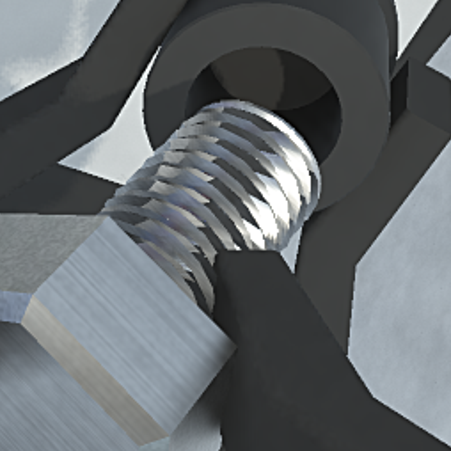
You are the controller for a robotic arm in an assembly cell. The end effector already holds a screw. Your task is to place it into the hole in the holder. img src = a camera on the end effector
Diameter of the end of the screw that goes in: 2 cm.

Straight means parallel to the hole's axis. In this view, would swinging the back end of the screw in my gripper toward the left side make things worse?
Yes
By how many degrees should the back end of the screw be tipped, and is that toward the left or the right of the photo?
20.8°, toward the right.
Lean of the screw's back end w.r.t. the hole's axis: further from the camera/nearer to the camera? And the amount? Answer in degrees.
Further, 13.2 degrees
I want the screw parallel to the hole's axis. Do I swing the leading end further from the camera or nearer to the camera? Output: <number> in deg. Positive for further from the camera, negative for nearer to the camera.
13.2
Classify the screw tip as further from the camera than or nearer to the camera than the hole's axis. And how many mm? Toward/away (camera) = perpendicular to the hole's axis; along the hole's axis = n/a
0 mm
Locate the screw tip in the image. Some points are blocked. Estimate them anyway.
(253, 160)
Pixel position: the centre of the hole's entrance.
(261, 117)
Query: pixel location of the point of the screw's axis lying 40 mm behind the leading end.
(74, 363)
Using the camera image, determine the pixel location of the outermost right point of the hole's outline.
(340, 132)
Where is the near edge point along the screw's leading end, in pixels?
(258, 106)
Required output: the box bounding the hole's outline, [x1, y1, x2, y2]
[184, 46, 341, 183]
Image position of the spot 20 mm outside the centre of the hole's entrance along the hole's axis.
(246, 189)
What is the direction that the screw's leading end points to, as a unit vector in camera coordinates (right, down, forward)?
[0.62, -0.53, 0.57]
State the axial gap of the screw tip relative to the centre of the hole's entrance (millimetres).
12 mm
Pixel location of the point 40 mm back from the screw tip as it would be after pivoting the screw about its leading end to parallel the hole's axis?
(213, 356)
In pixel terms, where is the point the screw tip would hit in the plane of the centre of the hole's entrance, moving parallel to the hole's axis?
(261, 119)
